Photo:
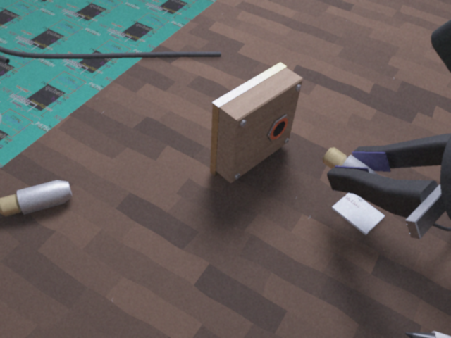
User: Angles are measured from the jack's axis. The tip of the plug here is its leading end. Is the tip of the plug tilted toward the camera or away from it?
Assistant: toward

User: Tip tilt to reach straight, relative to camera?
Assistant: 14° away from the camera.

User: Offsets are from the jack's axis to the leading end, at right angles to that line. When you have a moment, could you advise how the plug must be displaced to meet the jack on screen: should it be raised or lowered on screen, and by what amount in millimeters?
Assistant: Lowered, 5.5 mm

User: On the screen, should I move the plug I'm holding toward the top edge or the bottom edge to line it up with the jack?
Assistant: bottom

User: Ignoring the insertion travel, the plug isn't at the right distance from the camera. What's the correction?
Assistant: Move it farther from the camera.

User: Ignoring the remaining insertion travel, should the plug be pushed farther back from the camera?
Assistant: Yes.

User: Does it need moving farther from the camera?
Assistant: Yes.
